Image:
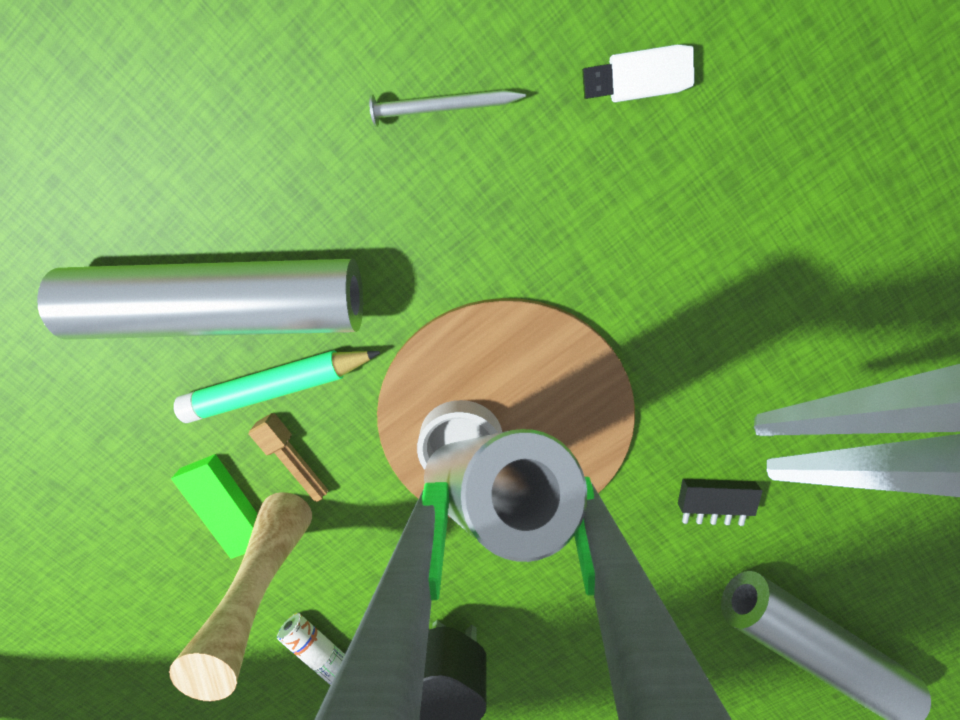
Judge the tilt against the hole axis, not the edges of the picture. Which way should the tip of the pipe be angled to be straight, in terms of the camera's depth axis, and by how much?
Toward the camera, 33°
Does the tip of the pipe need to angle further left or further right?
Further right
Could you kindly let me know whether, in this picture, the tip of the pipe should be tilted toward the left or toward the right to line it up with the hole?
The tip should be tilted toward the right.
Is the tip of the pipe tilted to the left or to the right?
The tip is tilted to the left.
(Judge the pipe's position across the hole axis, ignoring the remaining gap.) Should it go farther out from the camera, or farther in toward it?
Farther in toward the camera, 4.0 mm.
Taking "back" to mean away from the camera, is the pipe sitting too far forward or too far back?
too far back
